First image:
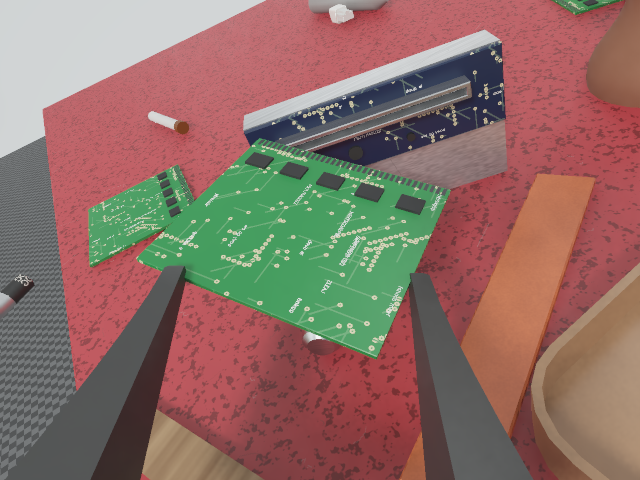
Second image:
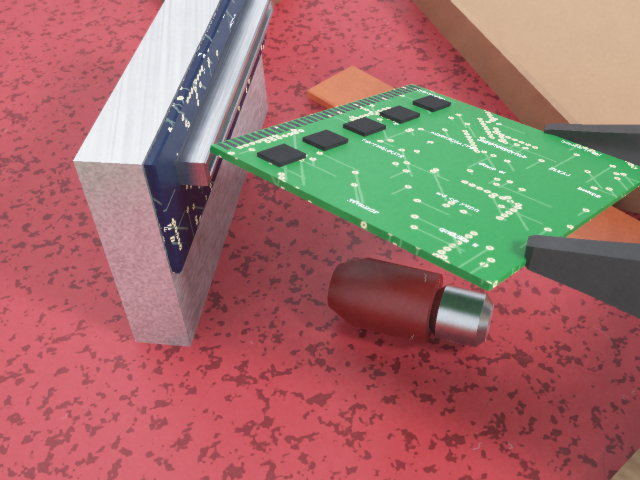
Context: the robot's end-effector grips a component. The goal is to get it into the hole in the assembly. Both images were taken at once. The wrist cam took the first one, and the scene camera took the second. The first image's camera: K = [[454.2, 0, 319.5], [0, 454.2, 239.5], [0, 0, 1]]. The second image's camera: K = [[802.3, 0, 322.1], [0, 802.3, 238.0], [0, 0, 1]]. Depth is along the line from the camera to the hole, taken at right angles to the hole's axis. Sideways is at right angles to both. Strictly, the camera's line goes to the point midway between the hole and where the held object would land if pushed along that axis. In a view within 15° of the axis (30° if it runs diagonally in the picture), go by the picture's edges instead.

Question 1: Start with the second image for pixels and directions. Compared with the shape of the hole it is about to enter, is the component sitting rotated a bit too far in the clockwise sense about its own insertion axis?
Yes
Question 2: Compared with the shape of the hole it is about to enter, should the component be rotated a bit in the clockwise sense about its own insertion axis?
No
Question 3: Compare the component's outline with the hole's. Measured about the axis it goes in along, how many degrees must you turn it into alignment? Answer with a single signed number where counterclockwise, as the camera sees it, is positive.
+18 degrees
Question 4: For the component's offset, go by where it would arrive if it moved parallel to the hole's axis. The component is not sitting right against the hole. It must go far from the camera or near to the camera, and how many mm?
Far from the camera, by 11.1 mm.
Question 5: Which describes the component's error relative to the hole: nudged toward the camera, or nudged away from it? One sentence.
It's nudged toward the camera.
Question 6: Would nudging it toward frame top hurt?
No
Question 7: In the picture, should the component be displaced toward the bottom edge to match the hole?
No
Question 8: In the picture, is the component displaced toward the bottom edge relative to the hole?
Yes
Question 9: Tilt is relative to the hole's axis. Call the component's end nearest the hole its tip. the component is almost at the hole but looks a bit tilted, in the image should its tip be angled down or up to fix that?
its tip should be angled down.
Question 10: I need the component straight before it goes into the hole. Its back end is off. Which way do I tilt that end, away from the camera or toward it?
Away from the camera.
